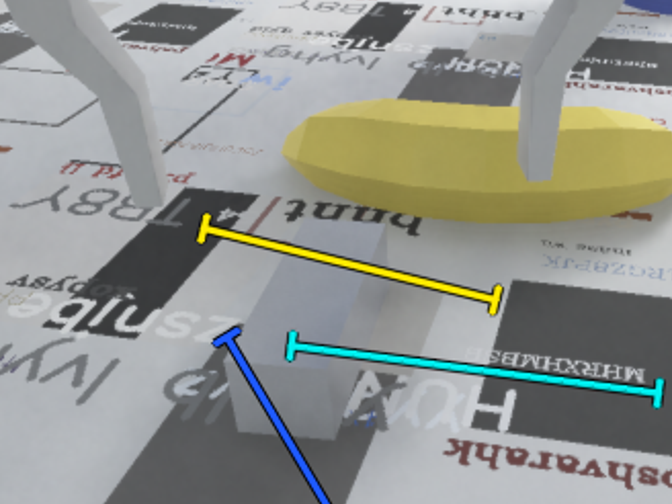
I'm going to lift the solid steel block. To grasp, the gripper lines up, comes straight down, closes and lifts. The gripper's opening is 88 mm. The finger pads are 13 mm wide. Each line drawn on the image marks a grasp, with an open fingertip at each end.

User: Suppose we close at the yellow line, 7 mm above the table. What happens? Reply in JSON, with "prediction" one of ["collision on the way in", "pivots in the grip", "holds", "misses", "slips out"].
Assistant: {"prediction": "holds"}
